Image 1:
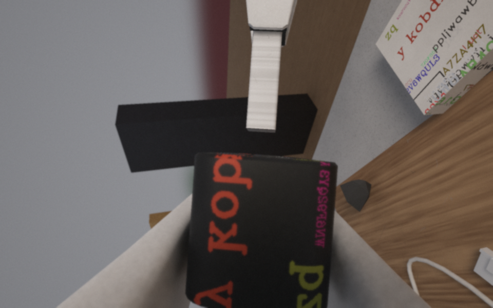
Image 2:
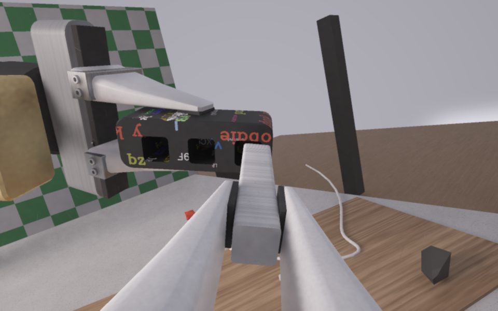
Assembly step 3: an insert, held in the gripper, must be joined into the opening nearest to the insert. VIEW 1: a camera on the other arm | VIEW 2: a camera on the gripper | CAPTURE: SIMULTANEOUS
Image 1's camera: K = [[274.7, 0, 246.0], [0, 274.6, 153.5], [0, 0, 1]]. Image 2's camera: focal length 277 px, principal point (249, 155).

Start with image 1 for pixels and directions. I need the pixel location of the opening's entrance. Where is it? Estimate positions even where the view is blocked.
(266, 155)
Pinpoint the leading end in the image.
(261, 130)
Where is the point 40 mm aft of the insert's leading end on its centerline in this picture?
(266, 48)
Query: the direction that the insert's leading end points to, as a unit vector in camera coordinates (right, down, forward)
[-0.07, 1.00, -0.03]
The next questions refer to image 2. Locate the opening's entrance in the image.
(248, 153)
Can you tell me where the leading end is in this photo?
(256, 156)
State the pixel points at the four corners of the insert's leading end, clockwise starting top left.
(244, 143), (270, 145), (267, 169), (242, 167)
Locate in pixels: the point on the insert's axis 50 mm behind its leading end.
(255, 209)
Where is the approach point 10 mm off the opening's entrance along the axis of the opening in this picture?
(246, 160)
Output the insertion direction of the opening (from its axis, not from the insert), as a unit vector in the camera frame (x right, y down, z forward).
[0.06, -0.37, 0.93]
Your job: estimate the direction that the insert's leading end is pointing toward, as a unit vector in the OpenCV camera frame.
[0.03, -0.37, 0.93]
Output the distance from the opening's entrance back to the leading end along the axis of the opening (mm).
11.8 mm
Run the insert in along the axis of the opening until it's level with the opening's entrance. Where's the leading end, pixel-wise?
(256, 148)
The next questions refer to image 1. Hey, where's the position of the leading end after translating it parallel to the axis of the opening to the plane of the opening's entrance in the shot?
(259, 154)
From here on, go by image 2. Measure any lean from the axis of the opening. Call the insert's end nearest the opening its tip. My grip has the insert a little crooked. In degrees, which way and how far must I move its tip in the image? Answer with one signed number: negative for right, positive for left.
-1.8°
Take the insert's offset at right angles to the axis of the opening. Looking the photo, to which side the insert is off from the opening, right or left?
Right
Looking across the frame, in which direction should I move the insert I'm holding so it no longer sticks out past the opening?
To the left.
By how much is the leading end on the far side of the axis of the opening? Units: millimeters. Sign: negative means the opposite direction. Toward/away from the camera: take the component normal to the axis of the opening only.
-3.7
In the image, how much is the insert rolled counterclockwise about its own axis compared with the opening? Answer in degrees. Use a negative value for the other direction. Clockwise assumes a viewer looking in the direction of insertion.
-3.0
